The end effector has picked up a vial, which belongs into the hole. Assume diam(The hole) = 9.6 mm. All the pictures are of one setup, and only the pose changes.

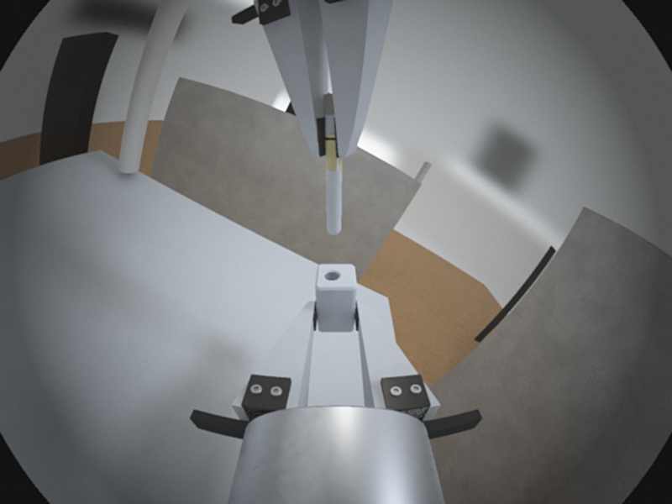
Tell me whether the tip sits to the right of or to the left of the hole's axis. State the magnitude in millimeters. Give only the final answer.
Right, 1 mm
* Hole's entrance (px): (331, 275)

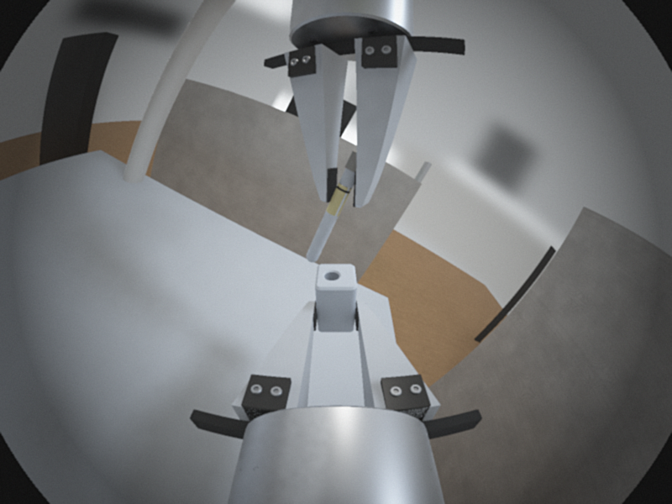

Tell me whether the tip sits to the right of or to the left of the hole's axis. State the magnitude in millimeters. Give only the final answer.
Left, 14 mm
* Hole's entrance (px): (331, 275)

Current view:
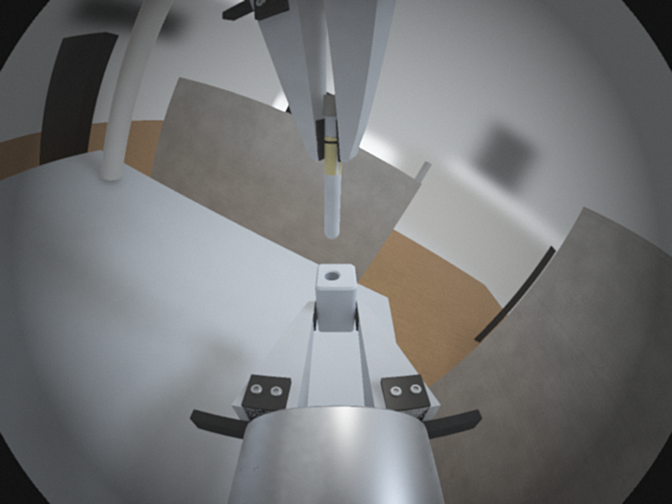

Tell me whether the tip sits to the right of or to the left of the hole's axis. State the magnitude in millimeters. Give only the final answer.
0 mm
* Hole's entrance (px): (331, 275)

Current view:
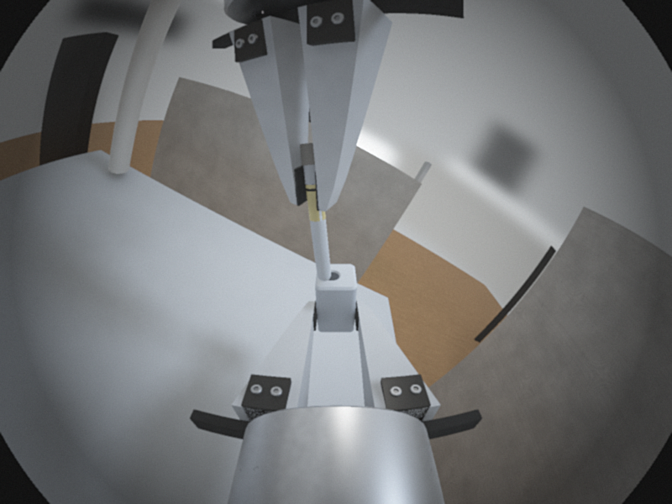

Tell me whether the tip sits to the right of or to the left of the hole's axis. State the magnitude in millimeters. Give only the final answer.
Left, 4 mm
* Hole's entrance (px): (331, 275)

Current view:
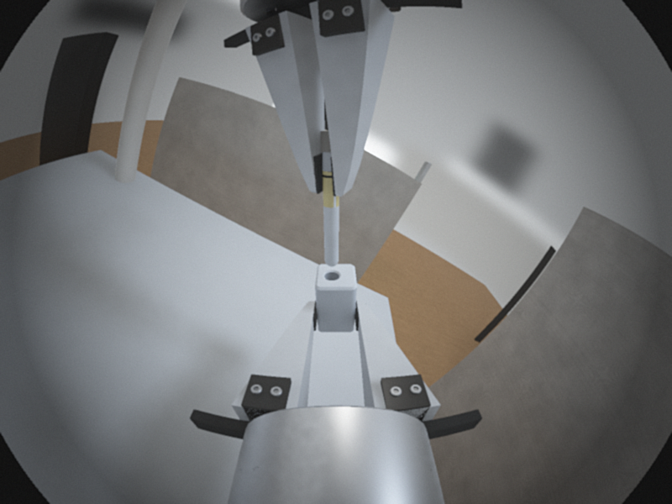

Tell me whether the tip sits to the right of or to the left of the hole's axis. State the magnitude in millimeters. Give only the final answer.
0 mm
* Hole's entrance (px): (331, 275)

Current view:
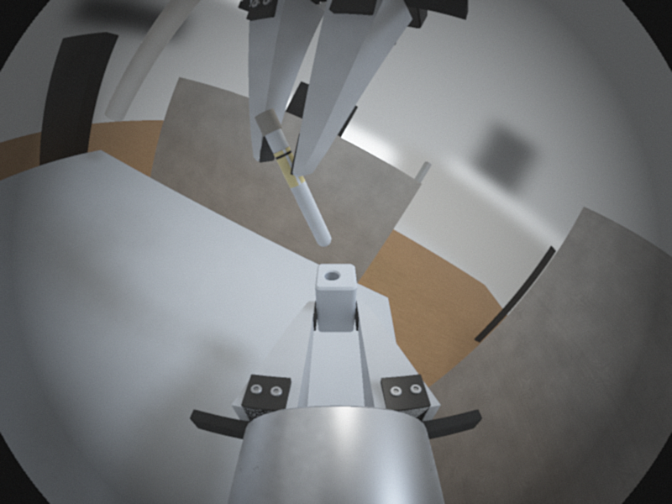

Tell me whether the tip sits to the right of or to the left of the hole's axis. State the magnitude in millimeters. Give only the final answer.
Left, 3 mm
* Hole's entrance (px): (331, 275)

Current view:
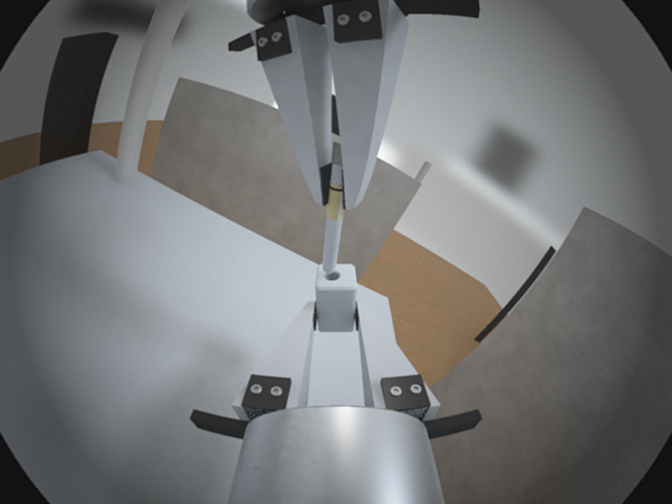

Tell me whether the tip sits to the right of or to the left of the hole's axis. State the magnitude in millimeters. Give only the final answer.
Left, 2 mm
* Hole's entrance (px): (331, 275)

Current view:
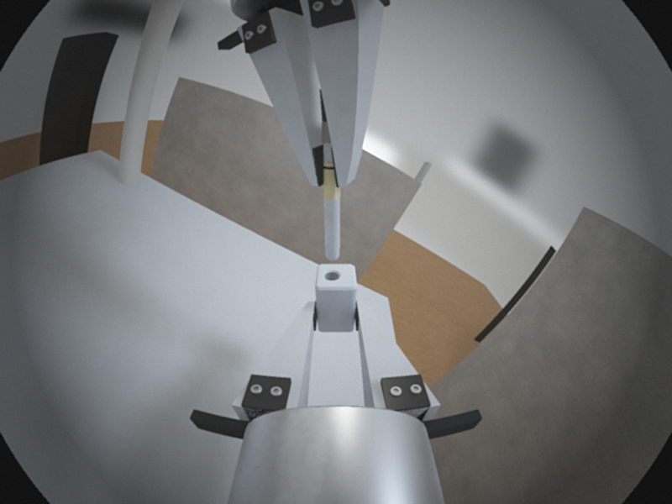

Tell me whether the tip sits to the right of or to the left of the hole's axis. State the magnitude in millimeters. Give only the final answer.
Right, 1 mm
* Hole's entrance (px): (331, 275)
